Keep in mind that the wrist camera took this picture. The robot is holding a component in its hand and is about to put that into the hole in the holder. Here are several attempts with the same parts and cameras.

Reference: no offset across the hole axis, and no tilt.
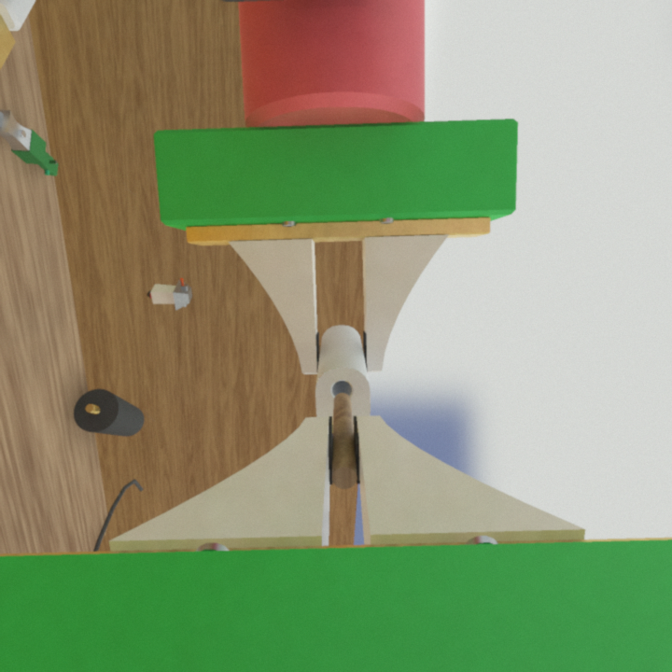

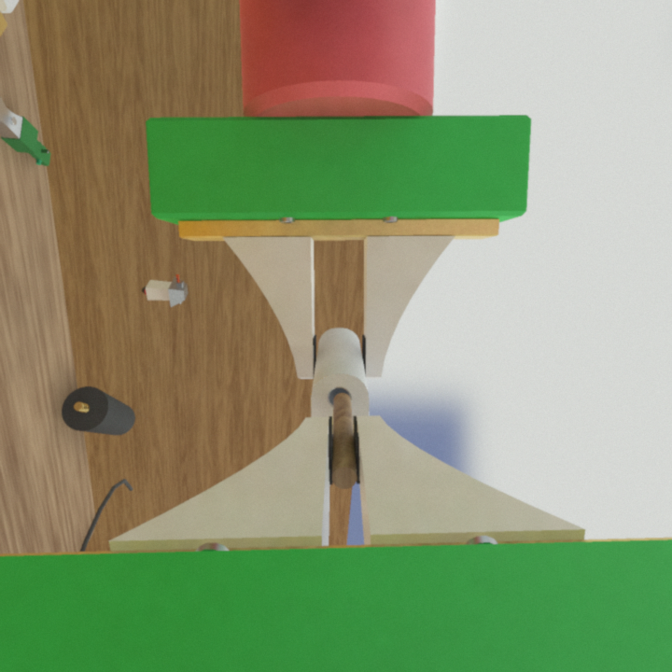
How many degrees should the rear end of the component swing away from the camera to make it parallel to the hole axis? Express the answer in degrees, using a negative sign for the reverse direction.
0
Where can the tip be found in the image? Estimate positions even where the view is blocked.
(342, 401)
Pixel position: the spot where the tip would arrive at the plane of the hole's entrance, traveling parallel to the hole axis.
(342, 400)

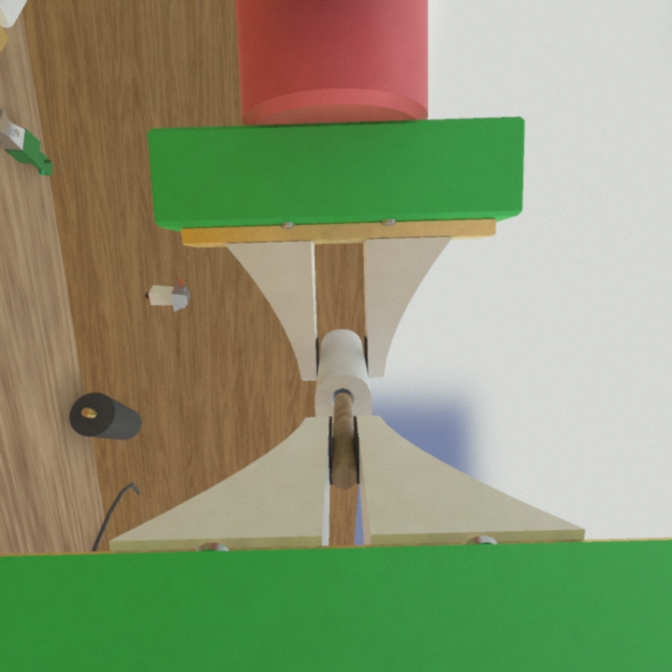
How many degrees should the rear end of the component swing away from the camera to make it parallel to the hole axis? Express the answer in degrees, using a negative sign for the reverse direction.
0
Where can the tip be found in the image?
(342, 400)
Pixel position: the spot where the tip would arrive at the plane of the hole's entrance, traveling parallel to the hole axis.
(342, 397)

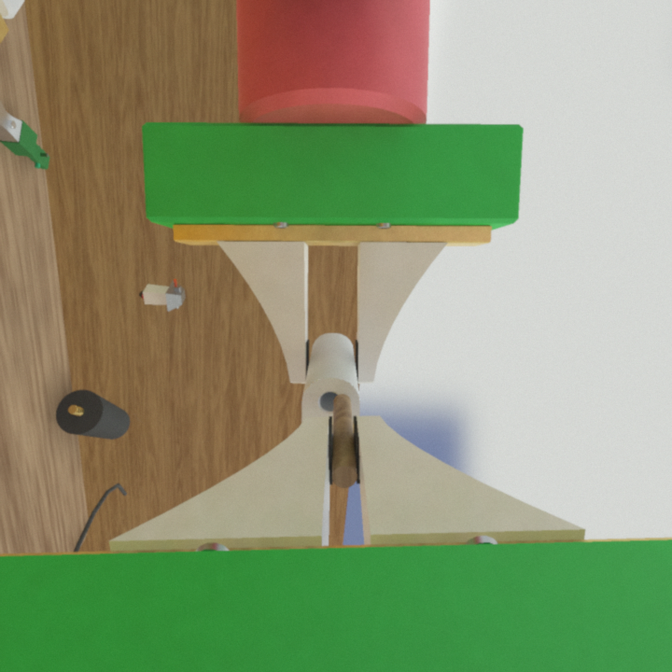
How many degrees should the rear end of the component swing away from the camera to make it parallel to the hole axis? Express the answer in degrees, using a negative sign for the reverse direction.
0
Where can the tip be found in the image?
(342, 402)
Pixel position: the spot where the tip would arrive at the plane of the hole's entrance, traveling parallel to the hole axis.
(342, 401)

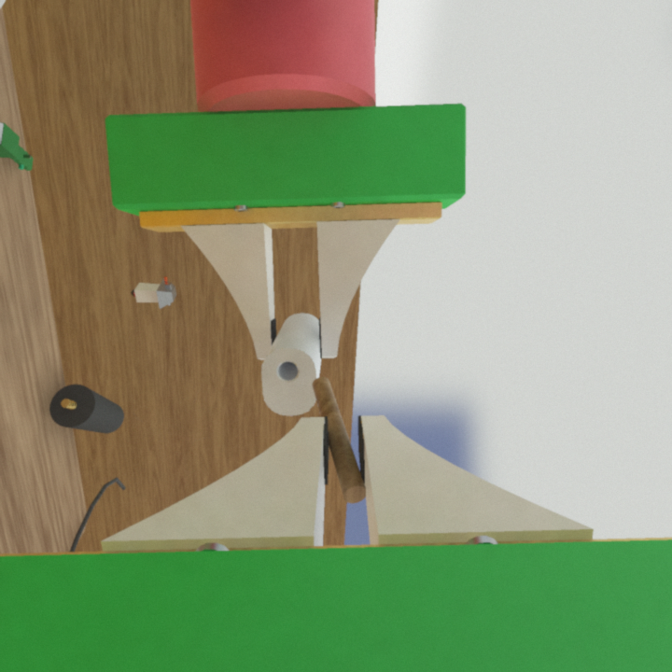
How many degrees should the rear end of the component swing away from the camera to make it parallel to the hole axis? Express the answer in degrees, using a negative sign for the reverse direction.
-13
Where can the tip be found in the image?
(320, 384)
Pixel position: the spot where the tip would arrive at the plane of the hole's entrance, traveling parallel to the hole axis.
(322, 372)
